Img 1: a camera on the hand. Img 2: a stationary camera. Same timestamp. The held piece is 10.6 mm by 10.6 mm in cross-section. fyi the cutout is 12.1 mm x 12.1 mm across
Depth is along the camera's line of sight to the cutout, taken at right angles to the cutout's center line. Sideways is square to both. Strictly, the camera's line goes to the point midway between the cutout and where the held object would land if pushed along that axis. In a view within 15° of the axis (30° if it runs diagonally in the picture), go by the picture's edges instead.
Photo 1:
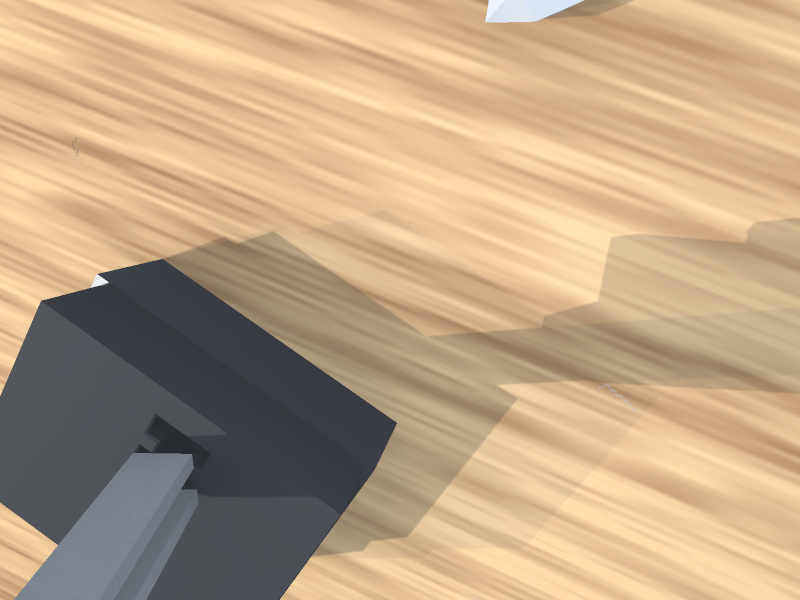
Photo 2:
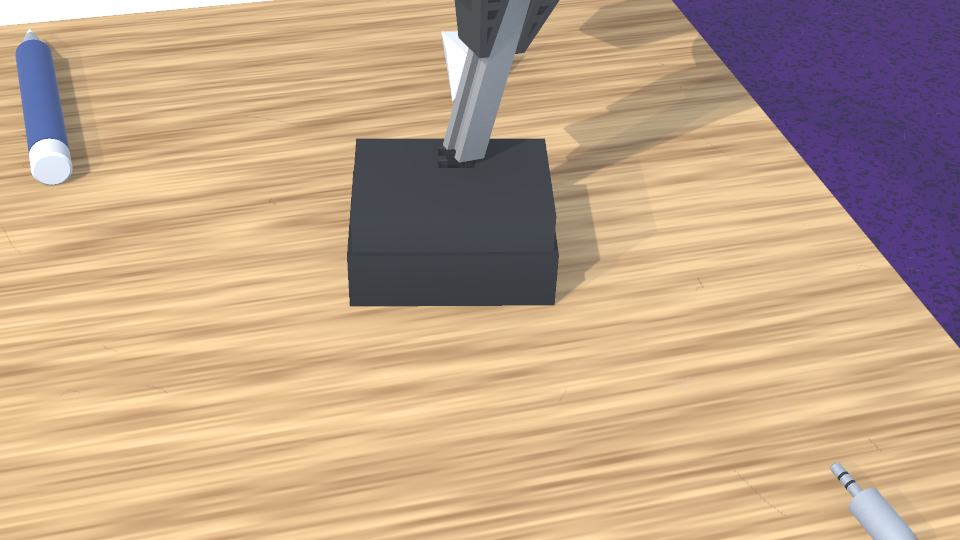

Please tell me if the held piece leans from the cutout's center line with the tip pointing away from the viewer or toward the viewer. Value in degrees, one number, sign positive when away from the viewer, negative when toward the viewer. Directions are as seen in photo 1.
4
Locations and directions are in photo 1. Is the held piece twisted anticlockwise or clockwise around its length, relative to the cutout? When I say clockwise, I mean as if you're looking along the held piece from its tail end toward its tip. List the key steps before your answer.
Across its tip, its midline runs from [143, 475] to [192, 476]
Matched to the cutout, that would run from [145, 464] to [190, 487]
So it's rolled about 32° anticlockwise
Answer: anticlockwise
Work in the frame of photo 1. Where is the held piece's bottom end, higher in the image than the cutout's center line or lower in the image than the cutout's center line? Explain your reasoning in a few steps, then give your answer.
Tip at [168, 475], cutout at [169, 458]
Gap along the axis ≈ 2.4 mm
Pushed straight in, it lands at [175, 469]
Its miss has a component of 12.5 px toward the bottom of the picture
Scale that way ≈ 5.34 px/mm
Offset = 12.5 / 5.34 = 2.3 mm
Answer: lower
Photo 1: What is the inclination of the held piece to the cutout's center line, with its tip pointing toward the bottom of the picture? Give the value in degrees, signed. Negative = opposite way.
-12
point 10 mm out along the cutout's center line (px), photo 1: [133, 487]
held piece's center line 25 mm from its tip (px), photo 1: [93, 587]
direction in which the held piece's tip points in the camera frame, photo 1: [0.02, -0.32, 0.95]
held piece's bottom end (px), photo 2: [462, 153]
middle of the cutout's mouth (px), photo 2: [456, 157]
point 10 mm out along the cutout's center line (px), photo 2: [456, 133]
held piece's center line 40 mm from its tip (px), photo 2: [491, 53]
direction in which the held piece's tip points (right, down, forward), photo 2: [-0.24, 0.76, 0.61]
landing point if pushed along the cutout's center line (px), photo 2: [462, 159]
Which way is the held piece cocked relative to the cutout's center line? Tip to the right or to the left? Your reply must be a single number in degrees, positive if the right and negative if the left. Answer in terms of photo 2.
-12
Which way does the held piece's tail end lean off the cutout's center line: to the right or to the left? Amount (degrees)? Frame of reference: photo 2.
right, 12 degrees
